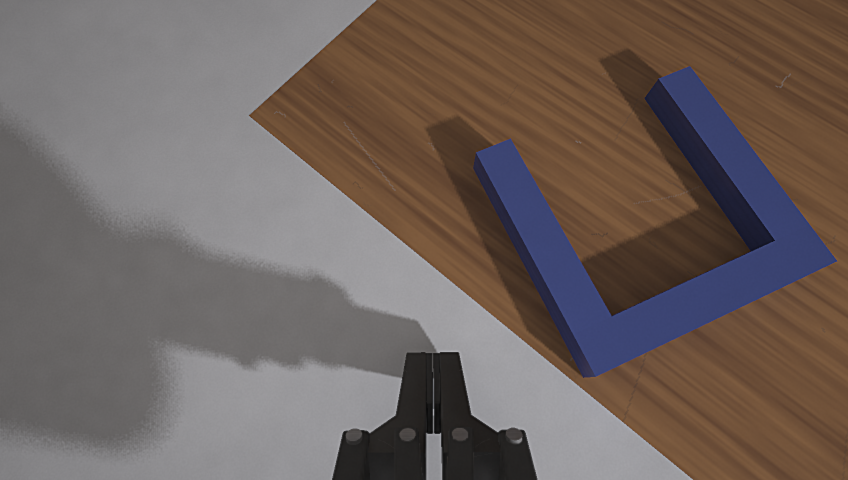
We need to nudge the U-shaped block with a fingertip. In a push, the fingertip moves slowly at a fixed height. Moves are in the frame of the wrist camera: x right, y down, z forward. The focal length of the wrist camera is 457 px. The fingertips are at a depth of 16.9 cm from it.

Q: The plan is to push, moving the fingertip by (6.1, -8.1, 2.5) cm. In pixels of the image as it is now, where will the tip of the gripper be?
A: (576, 159)

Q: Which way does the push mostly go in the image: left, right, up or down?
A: up

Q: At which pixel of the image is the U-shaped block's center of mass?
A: (655, 234)

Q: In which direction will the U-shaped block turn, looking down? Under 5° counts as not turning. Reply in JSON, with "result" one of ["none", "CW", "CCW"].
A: {"result": "CW"}
